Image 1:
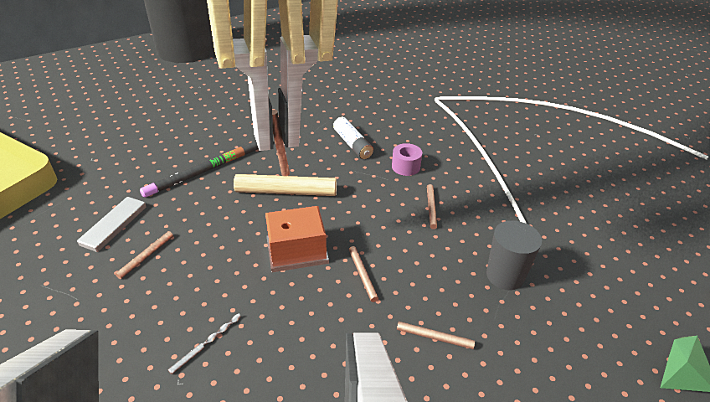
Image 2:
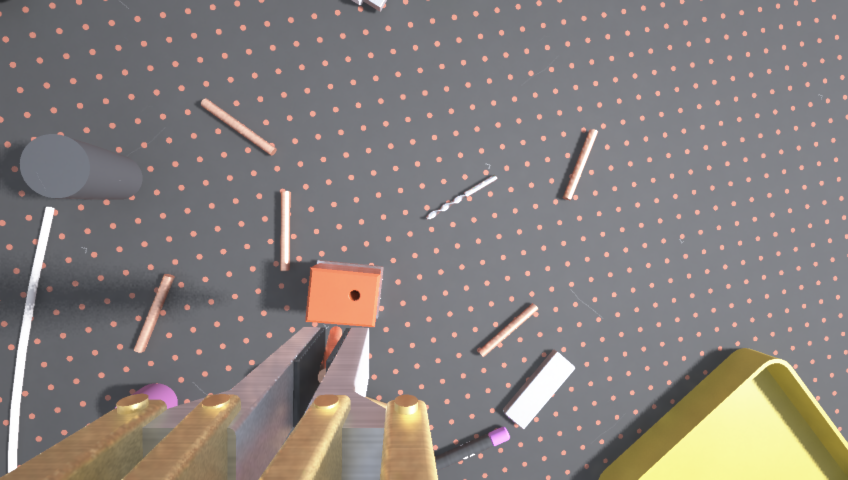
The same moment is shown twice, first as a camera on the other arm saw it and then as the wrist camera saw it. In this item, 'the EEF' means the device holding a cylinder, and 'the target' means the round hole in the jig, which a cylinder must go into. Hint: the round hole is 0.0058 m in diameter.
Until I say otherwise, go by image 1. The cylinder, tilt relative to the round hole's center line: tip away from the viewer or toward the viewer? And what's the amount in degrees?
2.0° away
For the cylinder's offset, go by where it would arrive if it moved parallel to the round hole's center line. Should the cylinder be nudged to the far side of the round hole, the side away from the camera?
No
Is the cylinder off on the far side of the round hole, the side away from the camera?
Yes
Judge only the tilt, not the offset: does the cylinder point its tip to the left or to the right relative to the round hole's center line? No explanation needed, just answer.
right
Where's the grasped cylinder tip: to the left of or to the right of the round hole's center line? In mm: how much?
2.7 mm right
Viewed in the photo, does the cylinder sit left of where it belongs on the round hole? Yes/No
No
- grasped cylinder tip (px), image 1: (285, 173)
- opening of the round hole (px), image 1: (286, 225)
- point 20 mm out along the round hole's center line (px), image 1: (284, 202)
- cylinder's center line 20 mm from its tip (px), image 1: (280, 148)
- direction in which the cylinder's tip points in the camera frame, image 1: [0.06, 0.72, 0.69]
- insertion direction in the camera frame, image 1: [-0.02, 0.75, 0.66]
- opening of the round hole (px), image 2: (354, 295)
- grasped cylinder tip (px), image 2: (335, 332)
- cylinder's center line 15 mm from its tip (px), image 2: (333, 343)
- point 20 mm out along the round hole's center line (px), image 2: (350, 304)
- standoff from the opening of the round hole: 36.0 mm
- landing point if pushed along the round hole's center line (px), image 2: (346, 311)
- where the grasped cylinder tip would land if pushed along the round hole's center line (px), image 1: (289, 216)
